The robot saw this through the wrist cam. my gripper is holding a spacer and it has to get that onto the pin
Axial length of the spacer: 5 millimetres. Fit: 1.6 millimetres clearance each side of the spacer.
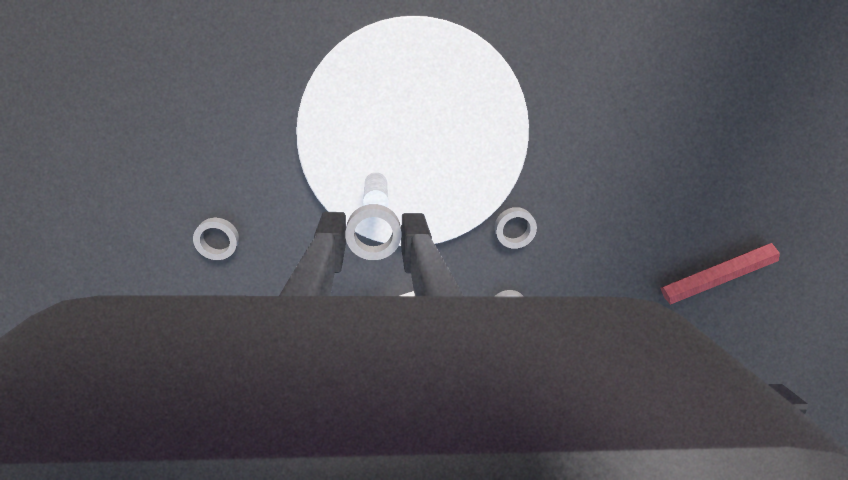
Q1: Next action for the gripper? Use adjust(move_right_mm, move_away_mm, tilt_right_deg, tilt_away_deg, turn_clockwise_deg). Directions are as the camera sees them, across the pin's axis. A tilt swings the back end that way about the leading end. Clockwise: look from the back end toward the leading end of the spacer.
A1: adjust(0.8, 0.5, 0, 0, 0)
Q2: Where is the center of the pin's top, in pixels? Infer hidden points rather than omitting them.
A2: [375, 202]
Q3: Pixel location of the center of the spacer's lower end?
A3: [373, 229]
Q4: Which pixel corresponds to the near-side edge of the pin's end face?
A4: [376, 190]
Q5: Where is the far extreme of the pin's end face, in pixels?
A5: [375, 214]
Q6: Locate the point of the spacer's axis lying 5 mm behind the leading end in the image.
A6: [373, 234]
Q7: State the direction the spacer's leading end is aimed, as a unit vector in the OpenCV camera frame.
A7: [-0.07, -0.40, 0.92]
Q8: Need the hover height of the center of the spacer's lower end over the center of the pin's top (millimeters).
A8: 29 mm
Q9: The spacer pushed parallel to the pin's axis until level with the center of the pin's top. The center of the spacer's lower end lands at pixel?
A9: [373, 201]
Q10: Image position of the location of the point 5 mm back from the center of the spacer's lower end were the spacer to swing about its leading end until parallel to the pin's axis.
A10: [373, 234]
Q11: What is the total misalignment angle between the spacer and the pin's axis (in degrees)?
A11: 0°
